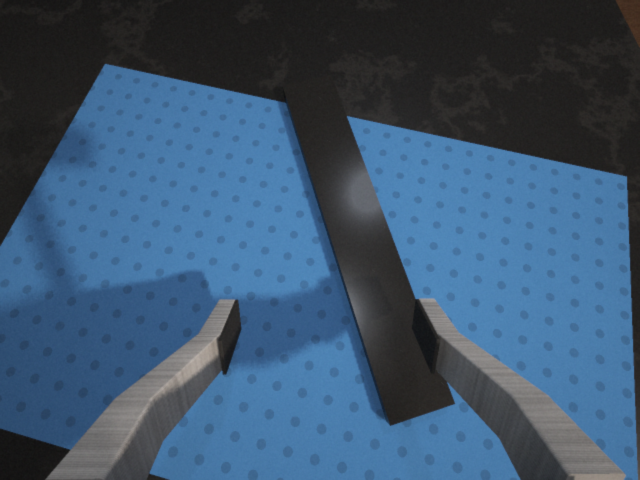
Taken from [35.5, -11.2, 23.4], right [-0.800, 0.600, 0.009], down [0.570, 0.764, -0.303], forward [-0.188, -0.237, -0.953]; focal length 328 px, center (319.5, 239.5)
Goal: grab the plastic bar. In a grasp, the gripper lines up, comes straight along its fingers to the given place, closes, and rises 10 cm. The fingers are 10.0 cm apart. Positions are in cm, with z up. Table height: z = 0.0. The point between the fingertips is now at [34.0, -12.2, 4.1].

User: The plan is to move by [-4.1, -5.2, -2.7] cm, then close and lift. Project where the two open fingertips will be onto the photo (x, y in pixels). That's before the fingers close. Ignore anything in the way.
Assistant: [257, 223] and [397, 223]

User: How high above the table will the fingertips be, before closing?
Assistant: 1.3 cm

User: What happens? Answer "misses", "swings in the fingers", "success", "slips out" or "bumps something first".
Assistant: success

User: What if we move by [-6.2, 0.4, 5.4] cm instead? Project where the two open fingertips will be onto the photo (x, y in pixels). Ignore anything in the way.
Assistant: [334, 228] and [554, 227]

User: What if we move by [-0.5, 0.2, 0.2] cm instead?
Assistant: [247, 311] and [422, 310]

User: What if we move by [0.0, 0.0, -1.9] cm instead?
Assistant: [246, 317] and [404, 316]
